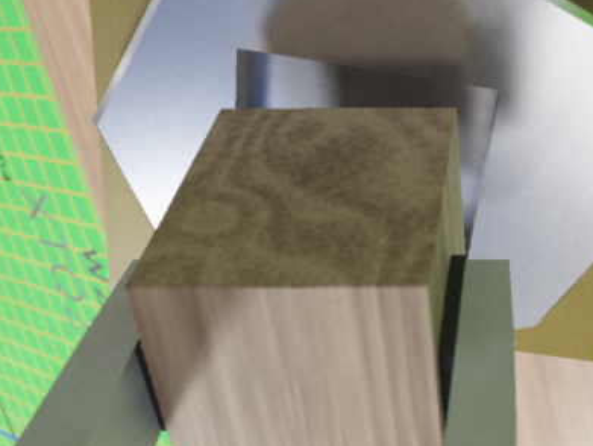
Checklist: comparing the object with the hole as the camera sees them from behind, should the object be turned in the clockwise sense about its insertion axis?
Yes

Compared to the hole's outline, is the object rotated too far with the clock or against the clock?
against

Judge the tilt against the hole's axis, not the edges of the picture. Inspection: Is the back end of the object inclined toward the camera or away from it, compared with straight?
The back end is inclined 2° toward the camera.
